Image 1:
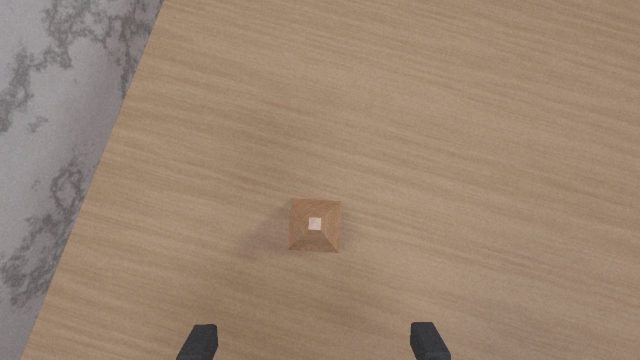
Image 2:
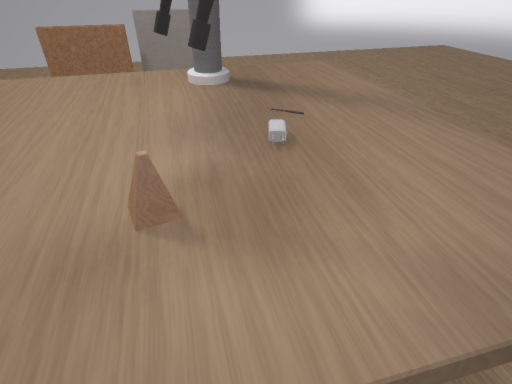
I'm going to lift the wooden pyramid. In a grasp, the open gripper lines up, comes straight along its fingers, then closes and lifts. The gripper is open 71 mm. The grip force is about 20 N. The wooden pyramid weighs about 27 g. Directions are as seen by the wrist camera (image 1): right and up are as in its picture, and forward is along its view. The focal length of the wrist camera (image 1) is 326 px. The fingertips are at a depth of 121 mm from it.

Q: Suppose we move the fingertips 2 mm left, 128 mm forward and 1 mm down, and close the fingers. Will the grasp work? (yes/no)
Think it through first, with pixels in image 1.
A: Open fingertips: [268, 256] and [361, 256]
Their height above the table: 19 mm
Way in: clear.
Between the pads: nothing. They close 5 mm to the side of it.
Answer: no

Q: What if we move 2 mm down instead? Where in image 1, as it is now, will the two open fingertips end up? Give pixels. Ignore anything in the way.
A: [218, 339] and [409, 337]
